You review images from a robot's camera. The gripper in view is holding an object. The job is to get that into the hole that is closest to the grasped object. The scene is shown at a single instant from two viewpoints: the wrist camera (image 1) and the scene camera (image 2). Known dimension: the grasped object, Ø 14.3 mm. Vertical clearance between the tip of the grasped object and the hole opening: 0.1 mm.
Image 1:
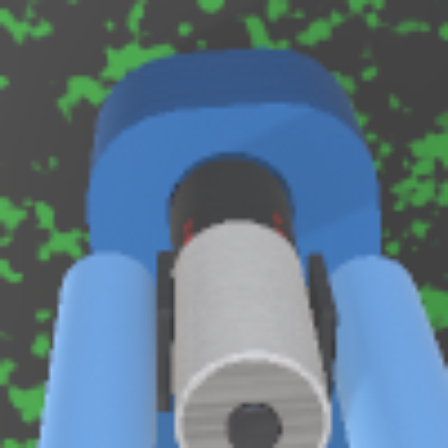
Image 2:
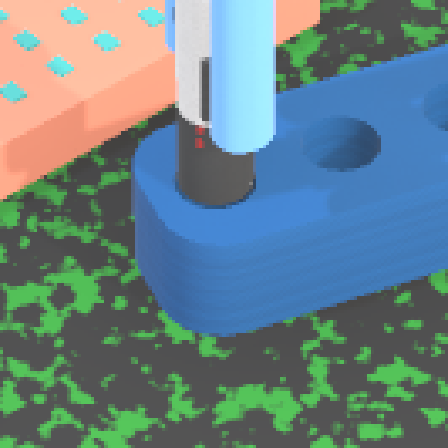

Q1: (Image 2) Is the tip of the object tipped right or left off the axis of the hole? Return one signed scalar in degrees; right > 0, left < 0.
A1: 0.0
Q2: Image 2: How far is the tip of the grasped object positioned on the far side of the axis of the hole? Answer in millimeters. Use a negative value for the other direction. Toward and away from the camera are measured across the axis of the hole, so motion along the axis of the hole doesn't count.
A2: 0
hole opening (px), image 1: (231, 212)
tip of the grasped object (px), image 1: (229, 212)
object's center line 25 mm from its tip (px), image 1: (239, 302)
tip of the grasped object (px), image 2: (215, 180)
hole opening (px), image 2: (215, 180)
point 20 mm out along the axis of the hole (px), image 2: (214, 100)
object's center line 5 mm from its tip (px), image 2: (215, 161)
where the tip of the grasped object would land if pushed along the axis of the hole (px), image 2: (215, 181)
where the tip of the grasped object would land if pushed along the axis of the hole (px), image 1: (229, 212)
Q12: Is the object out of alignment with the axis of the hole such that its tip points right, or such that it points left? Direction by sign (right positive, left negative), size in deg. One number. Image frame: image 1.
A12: 0.0
